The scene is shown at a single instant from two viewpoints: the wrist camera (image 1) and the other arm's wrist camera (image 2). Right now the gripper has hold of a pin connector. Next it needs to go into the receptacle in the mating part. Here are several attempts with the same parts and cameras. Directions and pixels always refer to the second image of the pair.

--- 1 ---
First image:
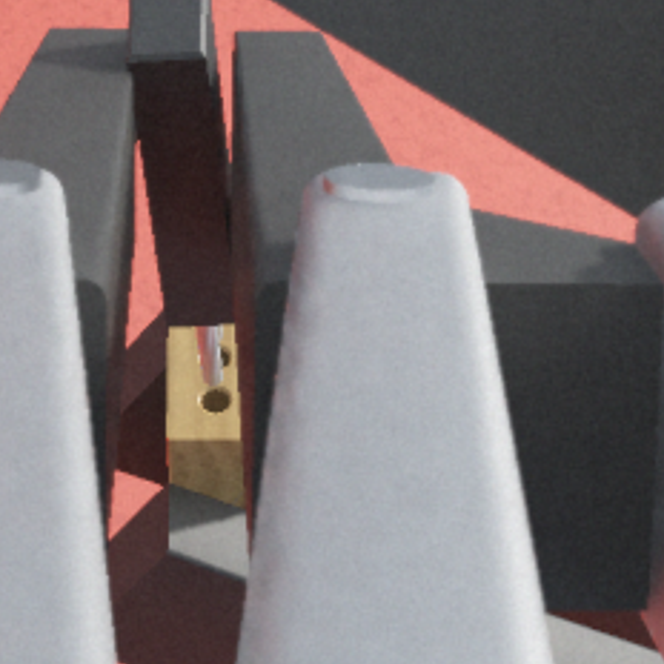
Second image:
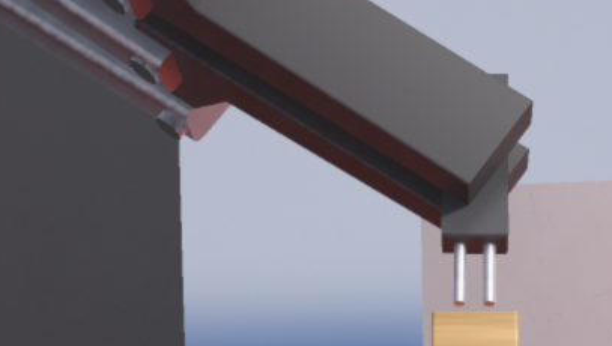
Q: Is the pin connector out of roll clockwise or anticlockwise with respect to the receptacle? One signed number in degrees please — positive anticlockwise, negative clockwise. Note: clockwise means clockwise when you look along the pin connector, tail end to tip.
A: 0
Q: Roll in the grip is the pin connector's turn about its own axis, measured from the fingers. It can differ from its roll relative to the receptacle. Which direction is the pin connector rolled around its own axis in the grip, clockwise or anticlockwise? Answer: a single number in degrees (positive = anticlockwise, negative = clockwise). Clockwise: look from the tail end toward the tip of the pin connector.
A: 0
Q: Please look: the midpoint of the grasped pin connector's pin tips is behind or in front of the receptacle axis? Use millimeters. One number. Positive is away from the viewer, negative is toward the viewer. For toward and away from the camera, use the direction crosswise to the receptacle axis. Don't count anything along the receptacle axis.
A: 0
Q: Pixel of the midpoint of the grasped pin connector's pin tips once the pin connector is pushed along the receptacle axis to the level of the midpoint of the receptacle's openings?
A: (474, 323)
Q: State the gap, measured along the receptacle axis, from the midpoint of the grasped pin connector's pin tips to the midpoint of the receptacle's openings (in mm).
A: 2 mm

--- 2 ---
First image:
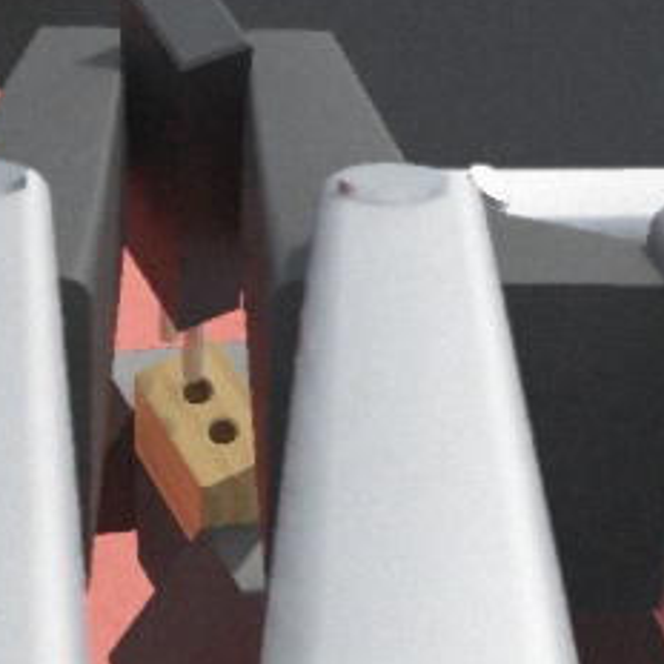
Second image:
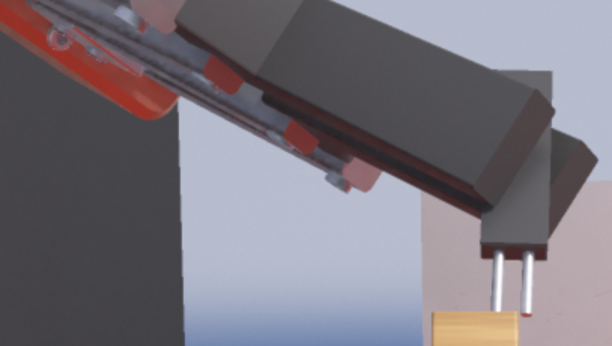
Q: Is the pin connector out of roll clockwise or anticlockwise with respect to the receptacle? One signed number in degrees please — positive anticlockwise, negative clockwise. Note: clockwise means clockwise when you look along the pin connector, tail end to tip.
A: -1
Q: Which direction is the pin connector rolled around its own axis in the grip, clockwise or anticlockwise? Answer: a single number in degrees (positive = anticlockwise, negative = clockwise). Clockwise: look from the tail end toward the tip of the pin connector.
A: 27
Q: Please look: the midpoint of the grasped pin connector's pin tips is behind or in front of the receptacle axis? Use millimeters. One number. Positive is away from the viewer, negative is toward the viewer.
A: 0
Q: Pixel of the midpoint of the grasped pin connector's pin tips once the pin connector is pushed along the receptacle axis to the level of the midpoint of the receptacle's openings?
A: (511, 322)
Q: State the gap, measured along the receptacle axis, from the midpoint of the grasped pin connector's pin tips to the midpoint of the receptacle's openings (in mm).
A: 1 mm

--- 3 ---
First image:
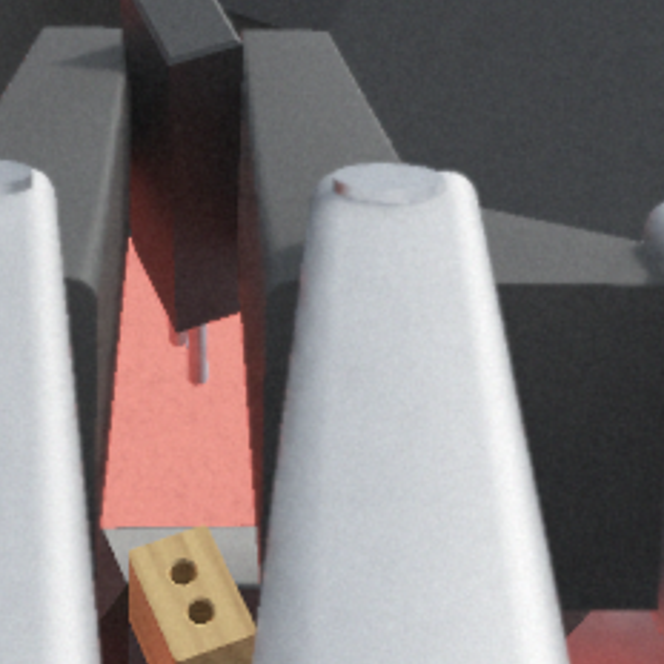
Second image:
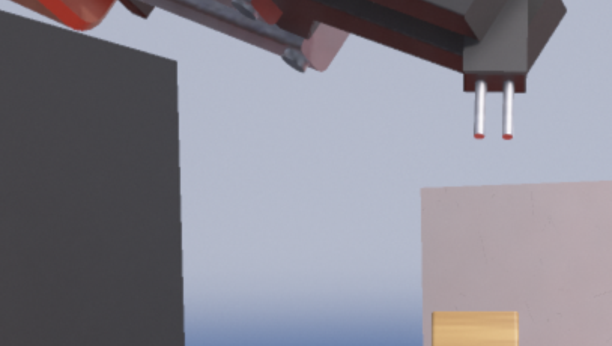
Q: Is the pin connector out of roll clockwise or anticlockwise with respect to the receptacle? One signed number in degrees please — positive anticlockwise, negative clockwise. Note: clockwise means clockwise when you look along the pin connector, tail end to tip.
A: -1
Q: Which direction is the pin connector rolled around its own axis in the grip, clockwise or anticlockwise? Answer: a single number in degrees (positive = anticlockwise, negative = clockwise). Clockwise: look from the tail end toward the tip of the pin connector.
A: 22
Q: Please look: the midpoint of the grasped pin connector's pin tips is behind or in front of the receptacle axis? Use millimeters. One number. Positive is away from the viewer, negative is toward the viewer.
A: 0
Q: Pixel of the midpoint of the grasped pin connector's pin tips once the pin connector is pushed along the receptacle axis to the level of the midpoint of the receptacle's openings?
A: (494, 321)
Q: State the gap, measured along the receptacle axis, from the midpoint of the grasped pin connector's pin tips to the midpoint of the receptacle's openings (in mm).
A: 25 mm

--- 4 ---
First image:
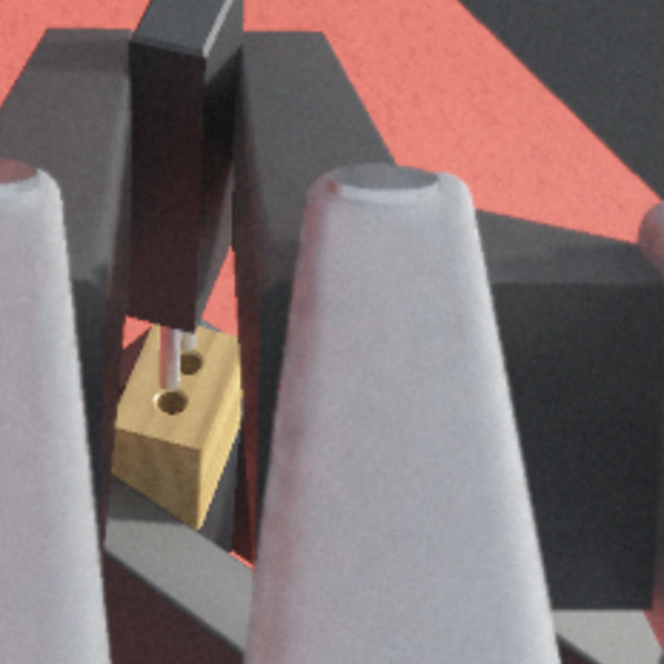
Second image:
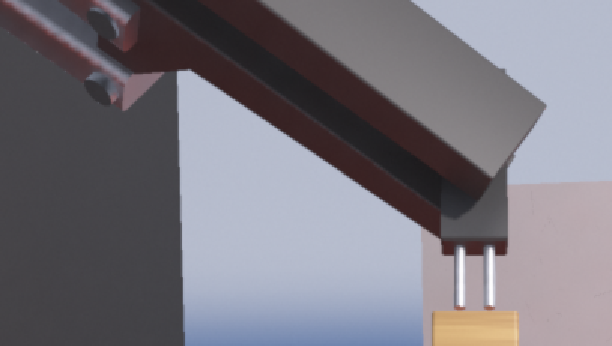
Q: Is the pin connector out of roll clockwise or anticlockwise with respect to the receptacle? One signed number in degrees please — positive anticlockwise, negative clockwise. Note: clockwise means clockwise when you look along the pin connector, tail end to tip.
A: 0
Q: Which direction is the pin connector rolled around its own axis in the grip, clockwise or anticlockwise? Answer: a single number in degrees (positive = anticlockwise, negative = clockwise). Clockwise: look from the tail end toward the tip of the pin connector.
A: -17
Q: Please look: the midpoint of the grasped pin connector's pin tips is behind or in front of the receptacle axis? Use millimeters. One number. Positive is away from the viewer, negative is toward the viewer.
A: 0
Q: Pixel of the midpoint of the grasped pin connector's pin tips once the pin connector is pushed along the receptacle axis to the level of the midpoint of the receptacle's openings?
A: (474, 323)
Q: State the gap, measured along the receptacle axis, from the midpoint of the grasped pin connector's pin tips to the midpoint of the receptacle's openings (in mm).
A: 2 mm

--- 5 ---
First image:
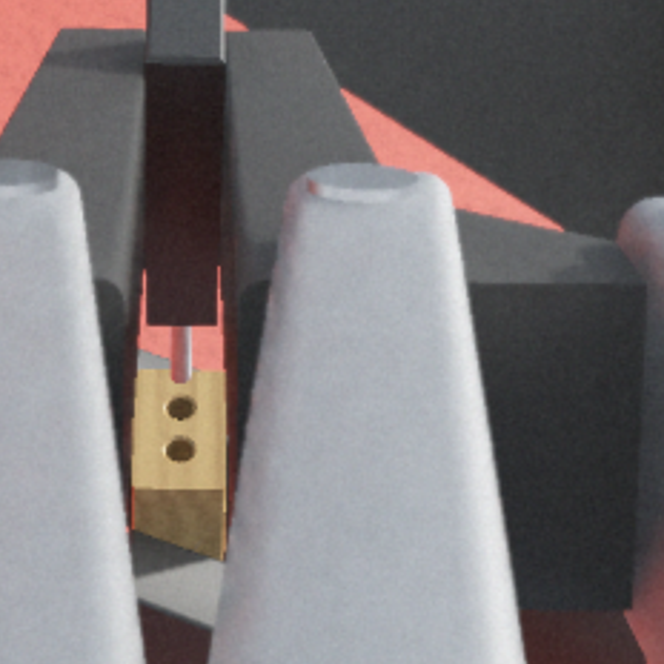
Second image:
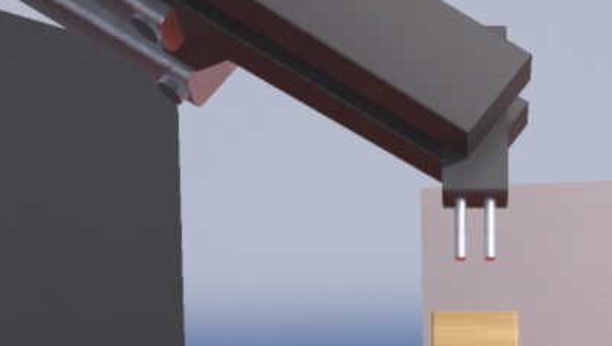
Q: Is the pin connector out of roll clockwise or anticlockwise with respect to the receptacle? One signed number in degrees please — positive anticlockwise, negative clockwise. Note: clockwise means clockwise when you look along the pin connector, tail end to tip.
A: 0
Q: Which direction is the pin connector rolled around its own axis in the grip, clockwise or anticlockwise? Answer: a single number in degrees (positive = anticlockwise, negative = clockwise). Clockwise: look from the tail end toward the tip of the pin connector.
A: 0
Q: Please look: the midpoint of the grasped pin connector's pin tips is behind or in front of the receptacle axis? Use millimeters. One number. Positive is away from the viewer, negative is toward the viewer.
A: 0
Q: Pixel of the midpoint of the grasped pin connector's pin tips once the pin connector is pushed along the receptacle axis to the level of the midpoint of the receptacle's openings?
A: (475, 322)
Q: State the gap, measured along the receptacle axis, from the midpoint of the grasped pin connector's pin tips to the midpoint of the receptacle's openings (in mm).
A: 8 mm

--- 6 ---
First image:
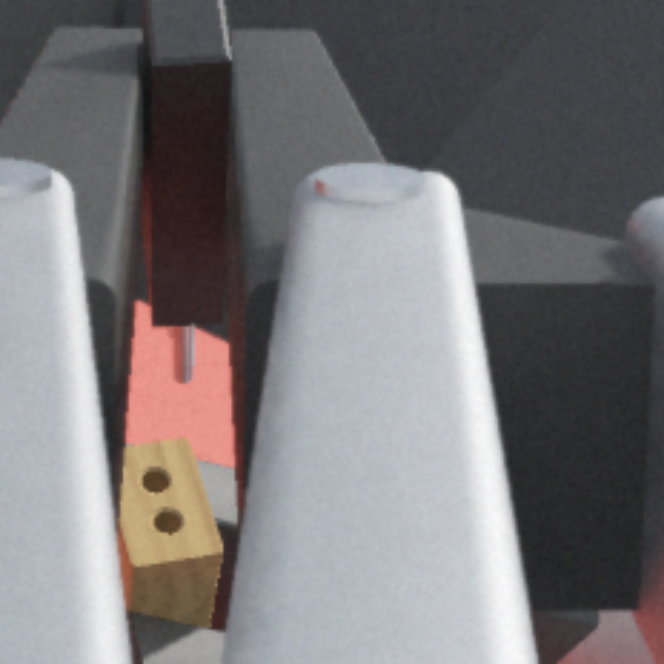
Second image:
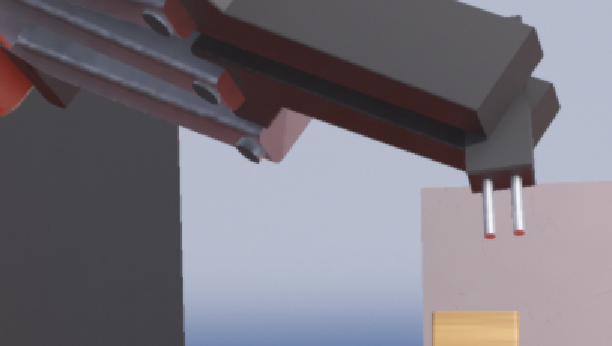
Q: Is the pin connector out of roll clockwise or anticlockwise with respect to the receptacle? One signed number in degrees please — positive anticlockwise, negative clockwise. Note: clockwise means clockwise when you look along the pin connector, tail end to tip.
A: -9
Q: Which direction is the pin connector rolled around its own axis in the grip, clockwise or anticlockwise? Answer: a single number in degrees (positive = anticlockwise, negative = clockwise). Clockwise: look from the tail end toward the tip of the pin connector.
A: 6
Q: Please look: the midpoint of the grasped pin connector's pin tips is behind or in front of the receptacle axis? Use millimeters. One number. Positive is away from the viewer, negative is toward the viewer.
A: -1
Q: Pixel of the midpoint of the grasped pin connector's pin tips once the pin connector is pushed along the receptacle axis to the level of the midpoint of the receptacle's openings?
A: (505, 318)
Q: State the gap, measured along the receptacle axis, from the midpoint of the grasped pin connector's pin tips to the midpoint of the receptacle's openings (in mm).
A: 11 mm
